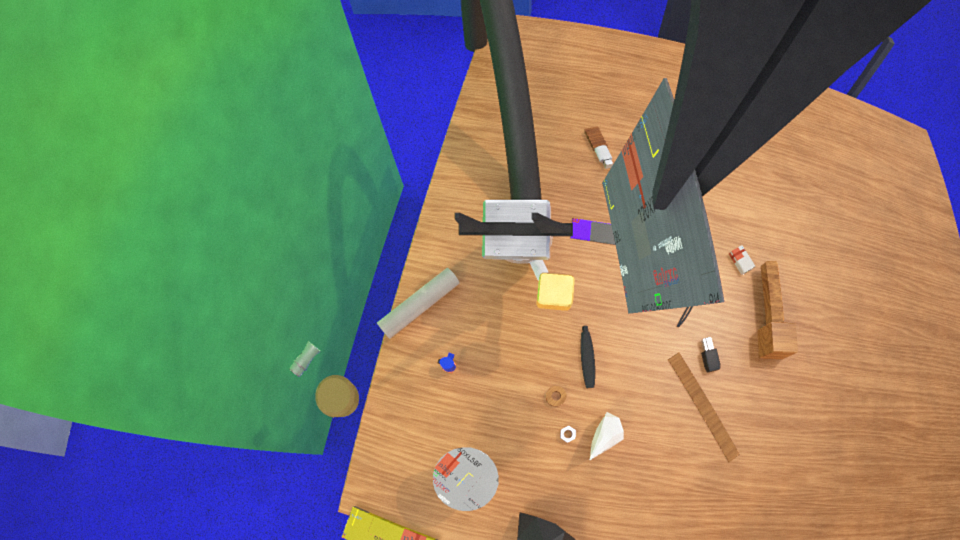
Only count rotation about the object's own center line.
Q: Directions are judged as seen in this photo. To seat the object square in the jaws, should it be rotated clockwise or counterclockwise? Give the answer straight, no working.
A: clockwise
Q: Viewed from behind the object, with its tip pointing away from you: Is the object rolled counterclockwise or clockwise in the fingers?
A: counterclockwise
